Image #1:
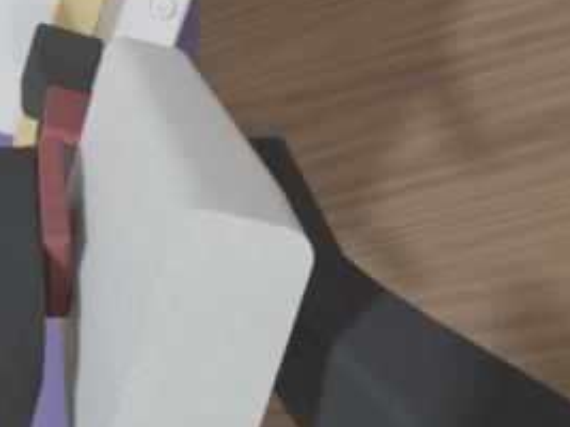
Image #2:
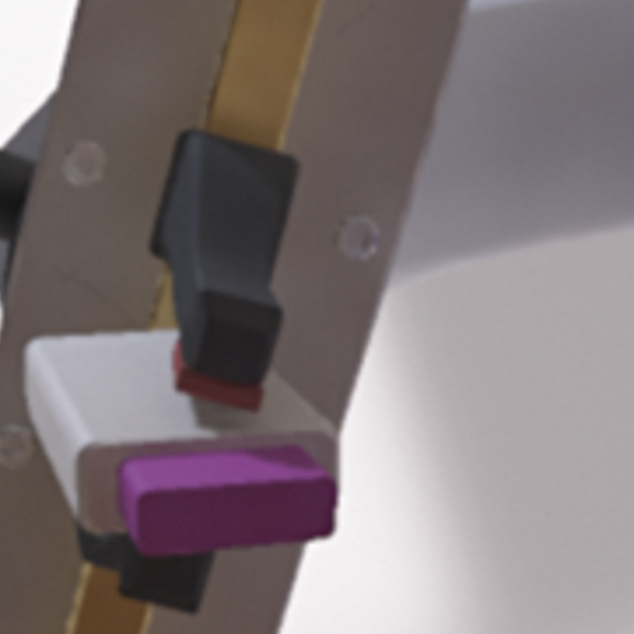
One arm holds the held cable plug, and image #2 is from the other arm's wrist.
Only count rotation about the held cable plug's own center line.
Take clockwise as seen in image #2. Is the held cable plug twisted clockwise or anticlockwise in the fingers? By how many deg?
anticlockwise, 16°
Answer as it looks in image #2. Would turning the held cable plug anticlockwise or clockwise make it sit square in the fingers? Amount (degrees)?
clockwise, 16°
